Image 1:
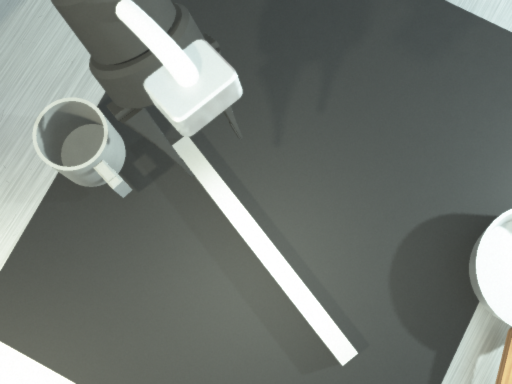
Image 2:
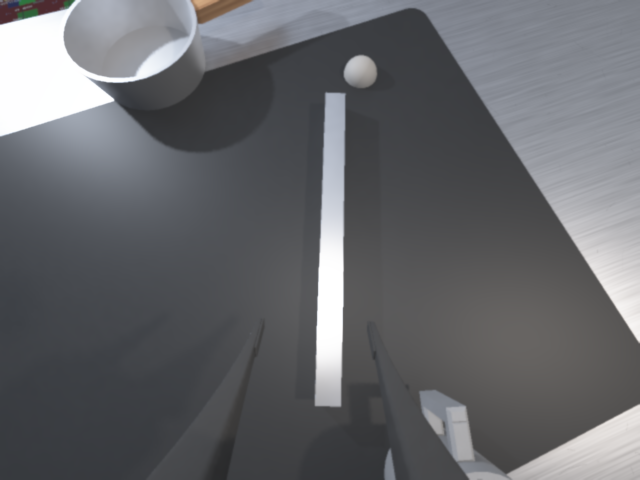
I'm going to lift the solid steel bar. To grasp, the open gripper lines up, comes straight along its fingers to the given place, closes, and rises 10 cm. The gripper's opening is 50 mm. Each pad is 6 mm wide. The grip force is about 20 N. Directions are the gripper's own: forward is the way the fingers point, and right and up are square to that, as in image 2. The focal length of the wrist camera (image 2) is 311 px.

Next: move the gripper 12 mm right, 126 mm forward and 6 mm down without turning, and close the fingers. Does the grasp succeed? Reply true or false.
true

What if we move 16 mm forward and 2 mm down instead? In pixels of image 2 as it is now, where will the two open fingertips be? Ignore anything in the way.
(269, 304) and (363, 307)

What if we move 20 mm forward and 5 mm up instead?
(269, 290) and (362, 293)

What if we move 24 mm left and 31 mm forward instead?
(231, 286) and (318, 288)

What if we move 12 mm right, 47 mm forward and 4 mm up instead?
(295, 267) and (376, 269)
